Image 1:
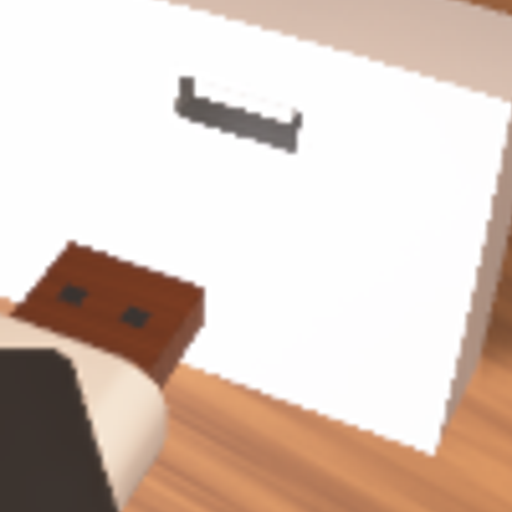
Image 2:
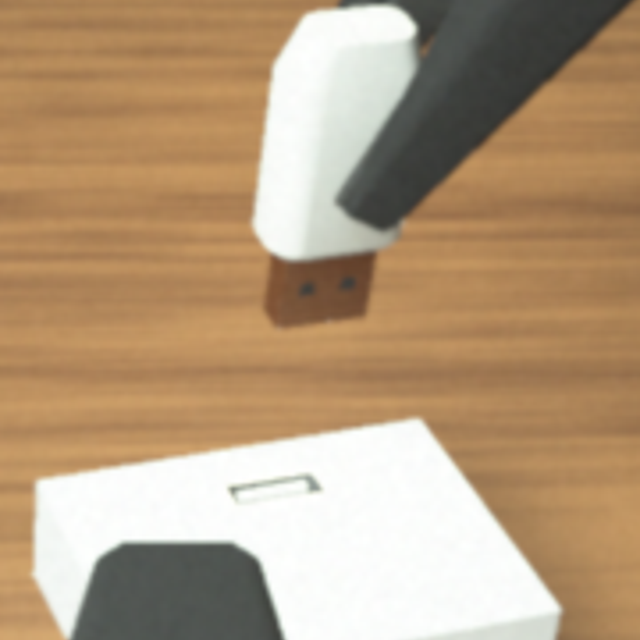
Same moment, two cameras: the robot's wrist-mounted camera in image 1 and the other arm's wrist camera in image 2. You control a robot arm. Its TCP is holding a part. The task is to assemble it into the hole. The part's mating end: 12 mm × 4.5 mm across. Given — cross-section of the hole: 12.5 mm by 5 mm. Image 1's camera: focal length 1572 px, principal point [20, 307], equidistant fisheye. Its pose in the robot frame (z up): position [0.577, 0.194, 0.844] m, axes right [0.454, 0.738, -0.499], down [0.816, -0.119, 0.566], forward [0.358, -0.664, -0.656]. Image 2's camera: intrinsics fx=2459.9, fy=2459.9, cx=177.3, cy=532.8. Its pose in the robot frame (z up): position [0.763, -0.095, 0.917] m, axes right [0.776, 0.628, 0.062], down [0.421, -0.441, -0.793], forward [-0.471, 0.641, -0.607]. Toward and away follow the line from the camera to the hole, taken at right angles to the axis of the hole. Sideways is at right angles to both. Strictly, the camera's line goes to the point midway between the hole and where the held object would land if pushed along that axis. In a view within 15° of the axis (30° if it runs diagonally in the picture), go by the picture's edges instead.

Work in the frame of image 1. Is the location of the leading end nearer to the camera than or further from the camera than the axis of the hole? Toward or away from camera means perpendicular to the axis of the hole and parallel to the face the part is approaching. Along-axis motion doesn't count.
Nearer
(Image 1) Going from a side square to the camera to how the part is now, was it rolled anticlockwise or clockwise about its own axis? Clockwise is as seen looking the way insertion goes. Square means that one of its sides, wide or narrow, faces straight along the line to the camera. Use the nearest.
Anticlockwise
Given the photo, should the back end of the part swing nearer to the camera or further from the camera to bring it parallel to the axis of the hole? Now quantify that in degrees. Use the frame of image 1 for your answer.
Nearer, 3.5°
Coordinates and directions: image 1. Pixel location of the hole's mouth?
[237, 113]
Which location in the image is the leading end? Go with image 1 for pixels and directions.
[137, 281]
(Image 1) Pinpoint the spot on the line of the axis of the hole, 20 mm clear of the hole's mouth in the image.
[139, 230]
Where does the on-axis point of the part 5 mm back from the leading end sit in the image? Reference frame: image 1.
[108, 321]
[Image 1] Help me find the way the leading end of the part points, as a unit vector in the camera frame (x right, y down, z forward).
[0.49, -0.62, 0.61]
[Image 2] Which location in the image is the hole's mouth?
[275, 489]
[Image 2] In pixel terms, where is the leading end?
[314, 314]
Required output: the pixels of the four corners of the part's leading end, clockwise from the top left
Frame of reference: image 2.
[262, 309], [352, 297], [366, 318], [275, 331]
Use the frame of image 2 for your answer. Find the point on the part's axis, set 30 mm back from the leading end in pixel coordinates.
[347, 101]
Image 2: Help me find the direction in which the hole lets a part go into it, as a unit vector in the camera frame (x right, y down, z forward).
[-0.06, 0.79, 0.61]
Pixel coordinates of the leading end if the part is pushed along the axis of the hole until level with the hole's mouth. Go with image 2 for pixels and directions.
[295, 485]
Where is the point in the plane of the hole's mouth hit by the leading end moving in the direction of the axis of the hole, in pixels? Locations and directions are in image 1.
[265, 122]
